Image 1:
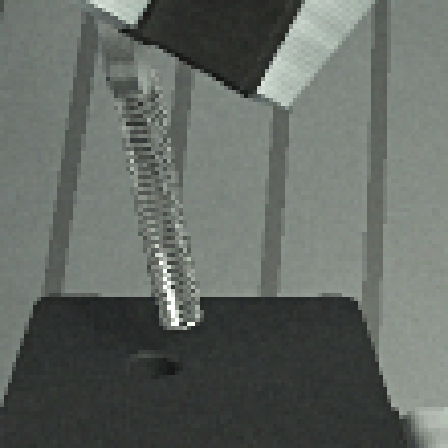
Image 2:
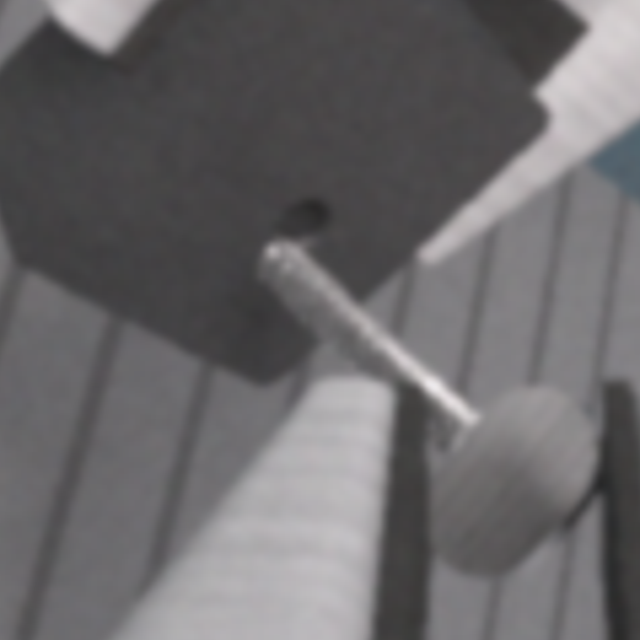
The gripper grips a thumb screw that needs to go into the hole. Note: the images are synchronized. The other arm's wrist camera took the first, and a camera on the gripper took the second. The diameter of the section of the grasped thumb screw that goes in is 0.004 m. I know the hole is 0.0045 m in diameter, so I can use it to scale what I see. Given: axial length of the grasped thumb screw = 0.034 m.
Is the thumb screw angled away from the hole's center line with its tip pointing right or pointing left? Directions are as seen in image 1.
right

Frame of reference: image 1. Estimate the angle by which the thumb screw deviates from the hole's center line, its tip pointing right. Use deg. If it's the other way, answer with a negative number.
+9

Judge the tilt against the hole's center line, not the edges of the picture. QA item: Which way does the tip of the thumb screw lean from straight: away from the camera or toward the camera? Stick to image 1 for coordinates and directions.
The tip leans 12° away from the camera.

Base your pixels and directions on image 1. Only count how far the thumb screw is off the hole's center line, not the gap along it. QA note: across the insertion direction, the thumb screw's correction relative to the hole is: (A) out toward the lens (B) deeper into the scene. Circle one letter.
A
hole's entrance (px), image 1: (153, 364)
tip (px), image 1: (180, 318)
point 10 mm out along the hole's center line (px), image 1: (152, 260)
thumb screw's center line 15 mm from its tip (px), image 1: (153, 174)
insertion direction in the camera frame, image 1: [0.00, 0.98, 0.20]
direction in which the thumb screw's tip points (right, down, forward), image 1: [0.15, 0.91, 0.39]
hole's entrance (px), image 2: (302, 224)
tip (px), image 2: (277, 261)
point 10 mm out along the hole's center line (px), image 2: (348, 306)
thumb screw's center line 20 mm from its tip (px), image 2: (434, 410)
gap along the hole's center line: 3.4 mm
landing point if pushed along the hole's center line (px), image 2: (262, 234)
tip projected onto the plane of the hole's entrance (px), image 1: (180, 352)

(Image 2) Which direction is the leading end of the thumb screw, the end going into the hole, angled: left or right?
left

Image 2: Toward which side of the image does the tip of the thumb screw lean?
Left
